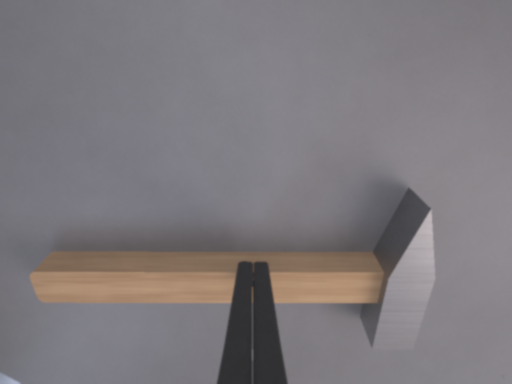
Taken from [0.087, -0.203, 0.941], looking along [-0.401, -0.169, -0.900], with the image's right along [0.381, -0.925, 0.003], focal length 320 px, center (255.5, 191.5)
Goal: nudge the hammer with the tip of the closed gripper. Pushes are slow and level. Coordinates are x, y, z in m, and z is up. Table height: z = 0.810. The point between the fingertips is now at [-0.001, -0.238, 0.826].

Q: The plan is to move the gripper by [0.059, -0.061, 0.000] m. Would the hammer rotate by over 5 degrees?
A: Yes.
